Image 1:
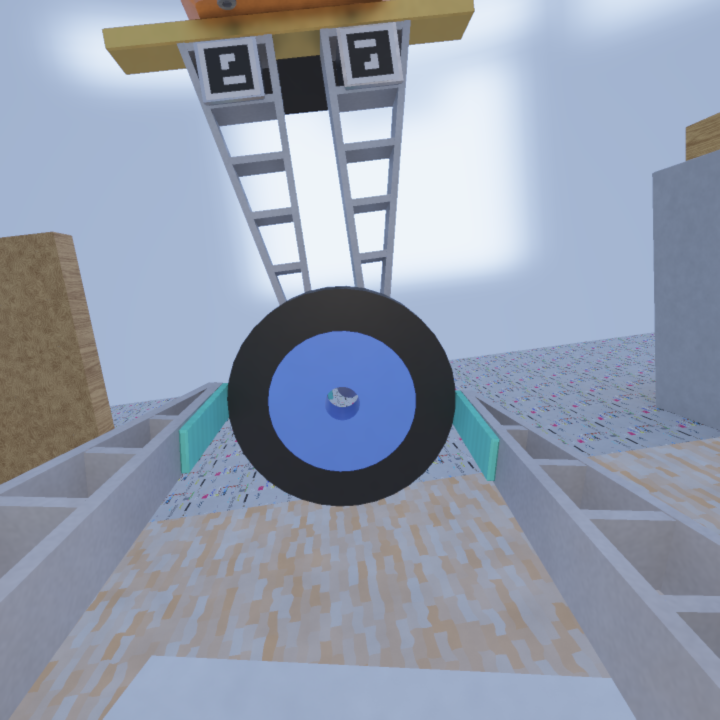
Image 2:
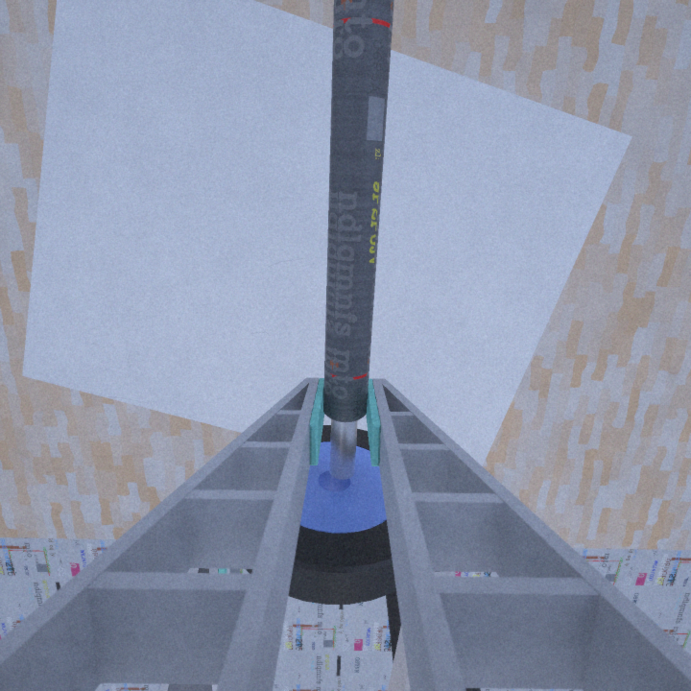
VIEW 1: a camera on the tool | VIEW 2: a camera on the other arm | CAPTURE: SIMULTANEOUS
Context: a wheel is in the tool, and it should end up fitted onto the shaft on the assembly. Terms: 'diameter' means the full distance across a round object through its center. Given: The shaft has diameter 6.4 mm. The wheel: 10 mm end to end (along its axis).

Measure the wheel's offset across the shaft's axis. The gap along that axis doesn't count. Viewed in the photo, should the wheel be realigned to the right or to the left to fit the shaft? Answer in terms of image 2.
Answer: Right
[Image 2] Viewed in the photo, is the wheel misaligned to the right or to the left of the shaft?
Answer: Left
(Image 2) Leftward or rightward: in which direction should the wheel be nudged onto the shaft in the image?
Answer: Rightward
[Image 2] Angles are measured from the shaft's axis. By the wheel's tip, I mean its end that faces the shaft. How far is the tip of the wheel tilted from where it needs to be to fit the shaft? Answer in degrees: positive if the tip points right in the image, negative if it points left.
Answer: +2.8°
